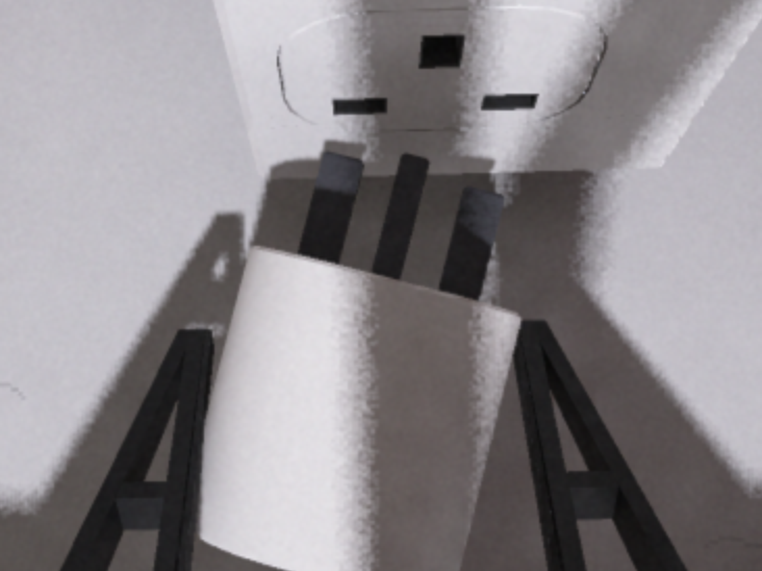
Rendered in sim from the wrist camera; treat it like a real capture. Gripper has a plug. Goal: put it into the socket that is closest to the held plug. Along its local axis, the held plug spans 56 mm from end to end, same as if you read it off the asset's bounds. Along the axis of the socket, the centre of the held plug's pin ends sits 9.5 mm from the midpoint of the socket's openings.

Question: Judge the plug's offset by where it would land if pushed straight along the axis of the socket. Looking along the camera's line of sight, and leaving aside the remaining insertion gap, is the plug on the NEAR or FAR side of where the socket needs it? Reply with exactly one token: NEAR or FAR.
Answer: FAR

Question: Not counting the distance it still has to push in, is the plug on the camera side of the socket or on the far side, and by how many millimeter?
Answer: On the far side, 9 mm.

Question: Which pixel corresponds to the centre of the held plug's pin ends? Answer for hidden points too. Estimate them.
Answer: (415, 165)

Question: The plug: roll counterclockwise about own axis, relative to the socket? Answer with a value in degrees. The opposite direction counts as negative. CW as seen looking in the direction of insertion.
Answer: 0.0

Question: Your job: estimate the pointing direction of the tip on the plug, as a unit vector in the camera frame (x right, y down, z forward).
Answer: [0.25, -0.97, 0.06]

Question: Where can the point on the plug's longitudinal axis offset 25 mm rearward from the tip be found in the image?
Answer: (372, 333)

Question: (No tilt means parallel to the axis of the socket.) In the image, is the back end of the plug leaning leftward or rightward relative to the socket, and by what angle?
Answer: Leftward, 16.9°

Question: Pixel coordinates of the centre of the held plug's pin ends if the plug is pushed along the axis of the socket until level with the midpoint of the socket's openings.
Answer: (412, 105)

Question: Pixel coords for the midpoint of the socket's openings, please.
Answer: (438, 76)

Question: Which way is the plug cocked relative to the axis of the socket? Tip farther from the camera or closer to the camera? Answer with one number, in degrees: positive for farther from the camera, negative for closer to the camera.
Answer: -13.1

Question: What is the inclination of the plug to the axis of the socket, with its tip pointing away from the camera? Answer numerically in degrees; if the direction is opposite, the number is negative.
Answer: -13.1
